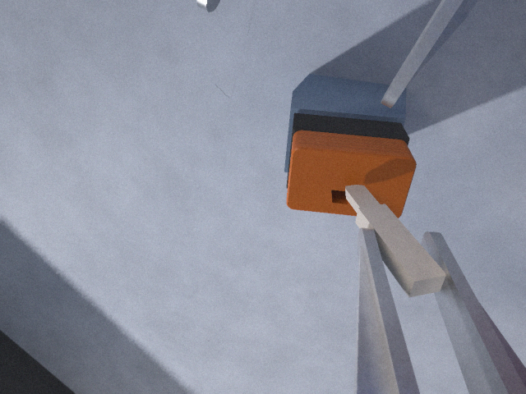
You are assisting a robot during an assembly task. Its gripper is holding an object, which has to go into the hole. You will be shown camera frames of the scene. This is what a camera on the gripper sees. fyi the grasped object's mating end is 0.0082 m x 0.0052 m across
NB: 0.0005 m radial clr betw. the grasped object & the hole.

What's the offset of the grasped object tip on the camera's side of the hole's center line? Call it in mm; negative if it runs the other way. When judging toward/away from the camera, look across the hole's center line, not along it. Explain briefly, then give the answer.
Leading end at [350, 188], hole at [341, 197]
Gap along the axis ≈ 2.3 mm
Pushed straight in, it lands at [350, 185]
Its miss has a component of 10.4 px closer to the camera
Scale that way ≈ 2.09 px/mm
Offset = 10.4 / 2.09 = 5.0 mm
=> 5.0
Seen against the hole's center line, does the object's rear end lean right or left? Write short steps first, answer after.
Leading end at [350, 188]
50 mm back along its center line: [420, 277]
If it were straight, that would be at [366, 273]
The difference has a component of 55.0 px right
At about 3.52 px/mm, that's 55.0 / 3.52 = 15.6 mm
Its rear end leans asin(15.6 / 50) = 18° that way, so its leading end points left
=> Right
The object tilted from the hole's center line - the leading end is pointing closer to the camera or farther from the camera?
Closer
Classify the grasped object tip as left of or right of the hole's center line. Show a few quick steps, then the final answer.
Leading end at [350, 188], hole at [341, 197]
Gap along the axis ≈ 2.3 mm
Pushed straight in, it lands at [350, 185]
Its miss has a component of 10.3 px right
Scale that way ≈ 2.49 px/mm
Offset = 10.3 / 2.49 = 4.1 mm
=> Right
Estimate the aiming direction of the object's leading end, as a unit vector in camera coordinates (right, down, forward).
[-0.25, -0.55, 0.80]
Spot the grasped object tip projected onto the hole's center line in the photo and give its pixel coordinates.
[342, 200]
